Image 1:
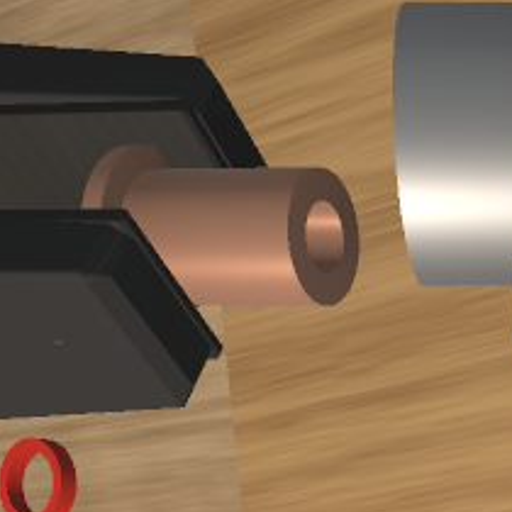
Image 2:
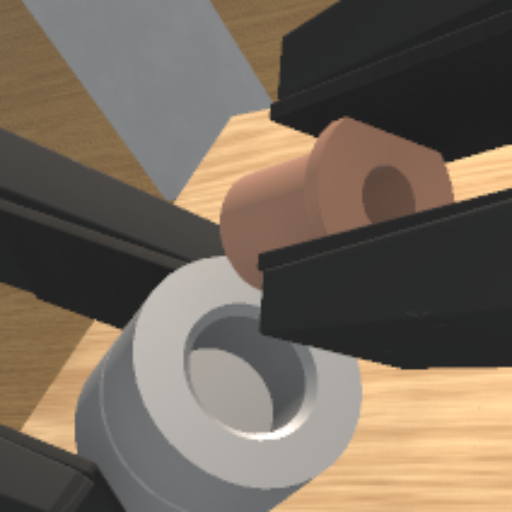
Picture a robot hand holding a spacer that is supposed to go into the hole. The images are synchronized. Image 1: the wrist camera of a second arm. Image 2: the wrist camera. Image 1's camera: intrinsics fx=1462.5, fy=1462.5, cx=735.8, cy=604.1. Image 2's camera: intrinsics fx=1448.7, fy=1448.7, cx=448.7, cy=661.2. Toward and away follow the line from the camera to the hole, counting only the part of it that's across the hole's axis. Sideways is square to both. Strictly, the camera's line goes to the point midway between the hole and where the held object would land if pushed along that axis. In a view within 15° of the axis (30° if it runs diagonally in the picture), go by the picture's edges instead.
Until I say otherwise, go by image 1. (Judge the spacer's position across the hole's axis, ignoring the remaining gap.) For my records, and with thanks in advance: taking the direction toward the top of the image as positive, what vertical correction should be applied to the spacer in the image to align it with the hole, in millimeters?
+8 mm
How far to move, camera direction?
9 mm away from the camera.
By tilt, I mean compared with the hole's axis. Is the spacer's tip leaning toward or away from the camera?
It's leaning toward the camera.
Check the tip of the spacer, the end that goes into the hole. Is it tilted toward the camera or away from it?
Toward the camera
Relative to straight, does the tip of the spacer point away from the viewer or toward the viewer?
toward
